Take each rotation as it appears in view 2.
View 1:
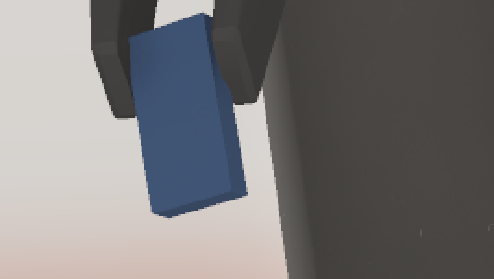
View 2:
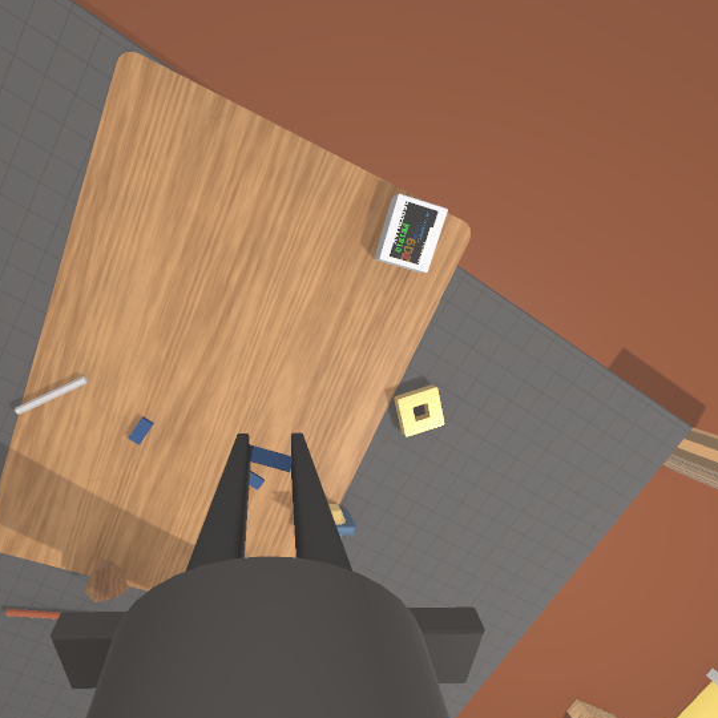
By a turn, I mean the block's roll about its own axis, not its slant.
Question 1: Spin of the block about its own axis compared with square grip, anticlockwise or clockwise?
clockwise
